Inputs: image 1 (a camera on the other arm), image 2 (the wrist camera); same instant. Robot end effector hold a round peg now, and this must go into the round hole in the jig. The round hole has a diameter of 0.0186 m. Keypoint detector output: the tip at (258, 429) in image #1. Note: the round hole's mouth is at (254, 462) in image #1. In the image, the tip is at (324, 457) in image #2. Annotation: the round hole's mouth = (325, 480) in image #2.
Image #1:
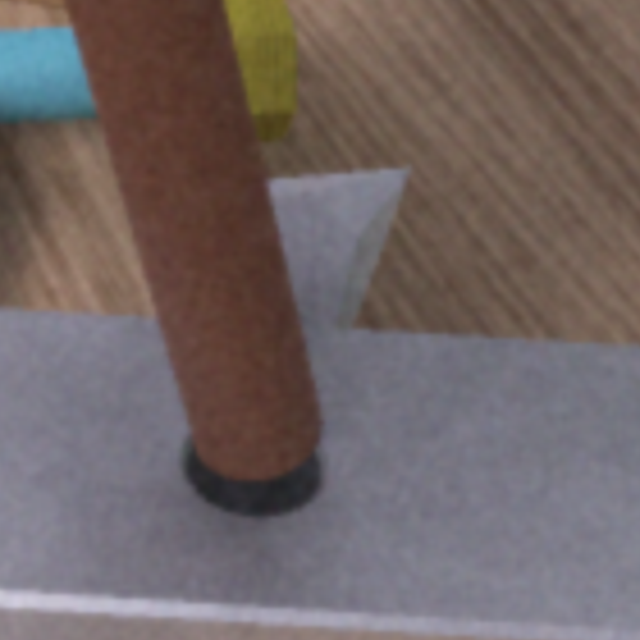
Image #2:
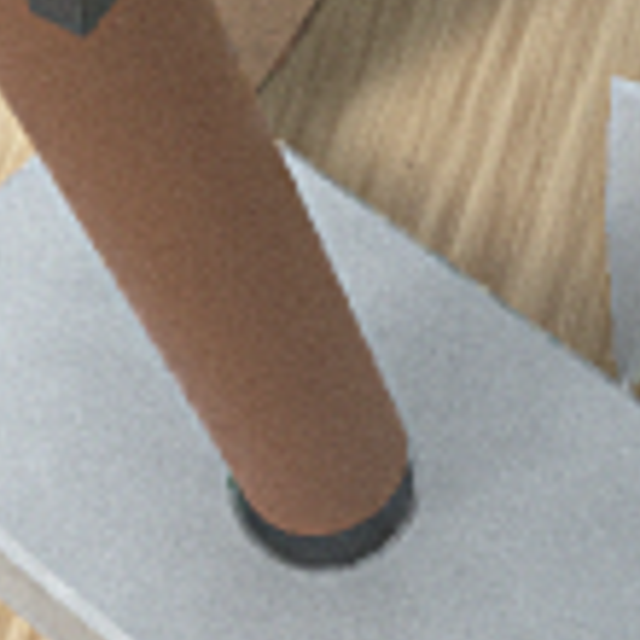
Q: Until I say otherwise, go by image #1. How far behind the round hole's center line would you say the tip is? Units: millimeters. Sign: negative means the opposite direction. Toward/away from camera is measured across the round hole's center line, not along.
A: +0.1
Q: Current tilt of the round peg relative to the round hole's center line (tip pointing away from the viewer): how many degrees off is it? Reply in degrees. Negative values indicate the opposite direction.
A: +5
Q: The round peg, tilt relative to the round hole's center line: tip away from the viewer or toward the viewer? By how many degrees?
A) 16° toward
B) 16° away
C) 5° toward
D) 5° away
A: D
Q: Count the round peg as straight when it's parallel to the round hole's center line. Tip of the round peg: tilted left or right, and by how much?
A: Right by 14°
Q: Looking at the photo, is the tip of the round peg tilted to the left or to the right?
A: To the right.
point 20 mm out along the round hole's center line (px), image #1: (267, 357)
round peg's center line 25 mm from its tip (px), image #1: (224, 303)
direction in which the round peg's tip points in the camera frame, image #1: [0.23, 0.71, 0.66]
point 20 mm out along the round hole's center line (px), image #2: (320, 403)
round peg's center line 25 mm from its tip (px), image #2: (255, 327)
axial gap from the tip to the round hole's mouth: 6.3 mm
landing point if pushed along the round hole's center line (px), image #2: (325, 480)
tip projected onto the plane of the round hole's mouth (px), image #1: (254, 461)
